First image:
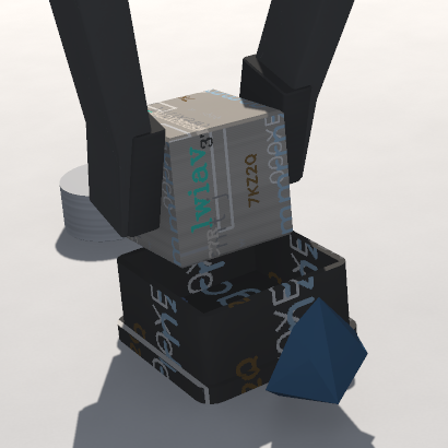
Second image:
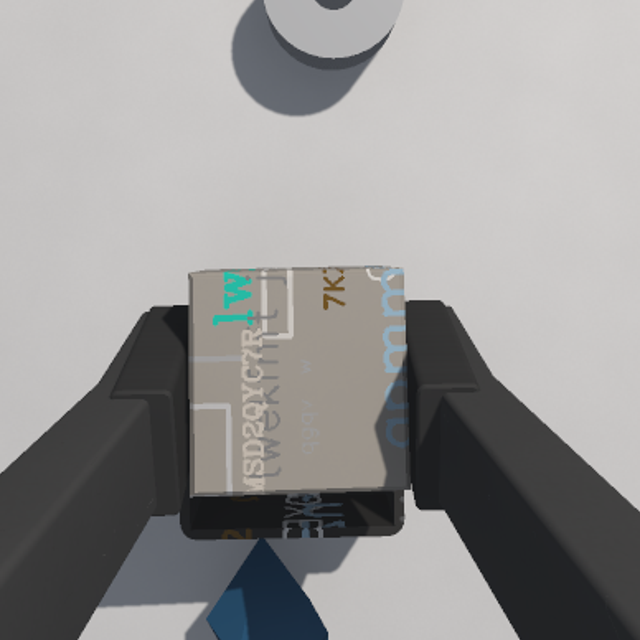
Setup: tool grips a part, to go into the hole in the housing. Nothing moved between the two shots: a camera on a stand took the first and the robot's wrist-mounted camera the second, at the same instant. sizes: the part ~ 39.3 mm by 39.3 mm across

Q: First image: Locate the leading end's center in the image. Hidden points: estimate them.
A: (204, 234)

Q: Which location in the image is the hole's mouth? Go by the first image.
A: (229, 259)

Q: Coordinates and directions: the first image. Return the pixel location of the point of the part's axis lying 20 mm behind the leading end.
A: (198, 172)

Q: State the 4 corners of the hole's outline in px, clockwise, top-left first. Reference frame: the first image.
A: (122, 258), (251, 213), (339, 261), (203, 313)

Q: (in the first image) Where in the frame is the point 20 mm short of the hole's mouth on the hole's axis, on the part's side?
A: (223, 197)

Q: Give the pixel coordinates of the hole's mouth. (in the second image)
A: (290, 424)

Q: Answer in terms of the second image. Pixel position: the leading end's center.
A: (295, 354)

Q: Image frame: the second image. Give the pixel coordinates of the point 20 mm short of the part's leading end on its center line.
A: (296, 366)

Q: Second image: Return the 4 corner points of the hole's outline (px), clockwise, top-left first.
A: (187, 324), (389, 319), (394, 525), (190, 529)

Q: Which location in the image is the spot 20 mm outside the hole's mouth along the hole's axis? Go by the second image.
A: (287, 451)

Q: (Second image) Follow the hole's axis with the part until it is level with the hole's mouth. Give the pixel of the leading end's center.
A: (295, 352)

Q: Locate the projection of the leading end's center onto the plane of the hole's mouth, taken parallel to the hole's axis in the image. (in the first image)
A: (204, 240)

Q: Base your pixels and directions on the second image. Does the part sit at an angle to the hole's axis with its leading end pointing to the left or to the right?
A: Left

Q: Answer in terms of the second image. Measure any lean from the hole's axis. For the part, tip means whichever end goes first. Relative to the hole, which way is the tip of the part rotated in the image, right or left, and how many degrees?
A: Left, 2 degrees

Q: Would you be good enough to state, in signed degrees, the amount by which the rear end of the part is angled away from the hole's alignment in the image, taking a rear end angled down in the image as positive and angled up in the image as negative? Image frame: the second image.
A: -4°

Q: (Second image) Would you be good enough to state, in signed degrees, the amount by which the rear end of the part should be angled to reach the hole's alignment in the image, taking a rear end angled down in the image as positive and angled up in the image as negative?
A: +4°

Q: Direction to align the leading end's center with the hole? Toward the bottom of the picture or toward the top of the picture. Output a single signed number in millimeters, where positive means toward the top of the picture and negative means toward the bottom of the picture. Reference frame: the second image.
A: -16.4

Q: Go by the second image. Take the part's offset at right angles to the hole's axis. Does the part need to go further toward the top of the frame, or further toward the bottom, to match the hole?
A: Further toward the bottom
